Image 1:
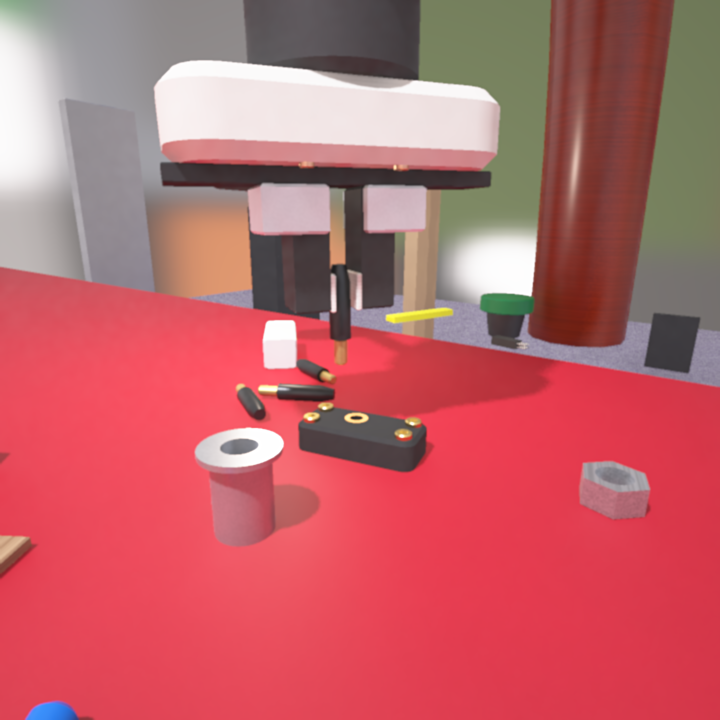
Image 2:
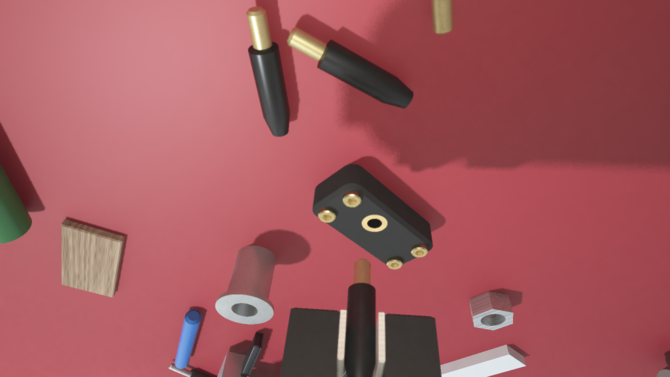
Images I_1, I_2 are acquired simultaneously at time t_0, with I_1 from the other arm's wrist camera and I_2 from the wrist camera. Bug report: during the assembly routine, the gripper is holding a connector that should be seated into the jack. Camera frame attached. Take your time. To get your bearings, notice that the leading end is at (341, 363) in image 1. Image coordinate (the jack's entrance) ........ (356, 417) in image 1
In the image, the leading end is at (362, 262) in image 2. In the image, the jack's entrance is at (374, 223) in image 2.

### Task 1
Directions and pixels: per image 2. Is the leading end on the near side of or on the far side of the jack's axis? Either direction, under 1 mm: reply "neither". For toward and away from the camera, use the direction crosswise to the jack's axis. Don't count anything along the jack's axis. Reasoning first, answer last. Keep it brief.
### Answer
Image 2: leading end at (362, 262), jack at (374, 223)
Image 1: leading end at (341, 363), jack at (356, 417)
Let g be the gap along the axis, d the offset away from image 2's camera, and s the offset to the right in image 2
s ≈ -4.3 mm
In image 2 it looks 12.9 mm out along the axis: 0.75 g + 0.66 d + 0.01 s = 12.9
In image 1 it looks 22.3 mm out along the axis: 0.92 g - 0.35 d + 0.16 s = 22.3
Solving: g = 22.7 mm, d = -6.1 mm
=> Near side
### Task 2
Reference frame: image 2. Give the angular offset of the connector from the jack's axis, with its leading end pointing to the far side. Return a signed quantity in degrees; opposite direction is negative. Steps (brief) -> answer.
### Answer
If it were straight, the connector would be seen about 54° from end-on
It's seen about 54° from end-on
Its tail end leans 54 - 54 = 0°
=> 0
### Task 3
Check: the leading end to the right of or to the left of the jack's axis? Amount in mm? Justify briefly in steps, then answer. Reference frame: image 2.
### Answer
Leading end at (362, 262), jack at (374, 223)
Gap along the axis ≈ 22.6 mm
Pushed straight in, it lands at (363, 212)
Its miss has a component of 11.4 px left
Scale that way ≈ 2.64 px/mm
Offset = 11.4 / 2.64 = 4.3 mm
=> Left, 4.3 mm
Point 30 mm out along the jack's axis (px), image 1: (356, 349)
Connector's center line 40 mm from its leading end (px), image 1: (338, 266)
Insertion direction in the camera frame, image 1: [-0.01, 0.96, 0.28]
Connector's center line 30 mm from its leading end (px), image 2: (360, 348)
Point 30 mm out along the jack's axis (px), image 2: (375, 291)
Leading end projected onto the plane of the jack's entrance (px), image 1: (341, 414)
